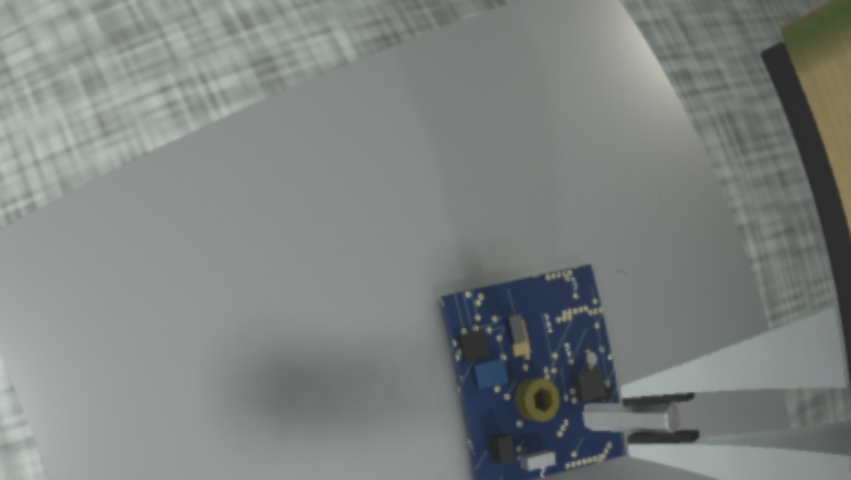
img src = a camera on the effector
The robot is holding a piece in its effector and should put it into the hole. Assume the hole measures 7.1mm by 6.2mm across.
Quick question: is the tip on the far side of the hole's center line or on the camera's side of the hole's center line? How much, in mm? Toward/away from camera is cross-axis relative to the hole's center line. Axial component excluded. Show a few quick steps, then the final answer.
Tip at (590, 416), hole at (543, 399)
Gap along the axis ≈ 28.3 mm
Pushed straight in, it lands at (548, 412)
Its miss has a component of 5.3 px away from the camera
Scale that way ≈ 2.83 px/mm
Offset = 5.3 / 2.83 = 1.9 mm
So: 1.9 mm to the far side
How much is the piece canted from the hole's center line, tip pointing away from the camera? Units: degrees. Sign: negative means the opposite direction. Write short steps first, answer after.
If it were straight, the piece would be seen about 29° from end-on
It's seen about 42° from end-on
Its back end leans 42 - 29 = 13° away from the camera, so its tip points towards the camera
So: -13
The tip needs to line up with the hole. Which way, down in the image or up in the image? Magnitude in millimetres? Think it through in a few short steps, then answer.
Tip at (590, 416), hole at (543, 399)
Gap along the axis ≈ 28.3 mm
Pushed straight in, it lands at (548, 412)
Its miss has a component of 12.5 px down in the image
Scale that way ≈ 3.59 px/mm
Offset = 12.5 / 3.59 = 3.5 mm
So: 3.5 mm up
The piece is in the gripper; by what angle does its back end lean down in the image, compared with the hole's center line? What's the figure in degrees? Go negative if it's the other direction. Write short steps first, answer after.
Tip at (590, 416)
30 mm back along its center line: (670, 418)
If it were straight, that would be at (648, 423)
The difference has a component of 6.5 px up in the image
At about 4.94 px/mm, that's 6.5 / 4.94 = 1.3 mm
Its back end leans asin(1.3 / 30) = 2° that way, so its tip points down in the image
So: -2
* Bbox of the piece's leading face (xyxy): [582, 404, 597, 429]
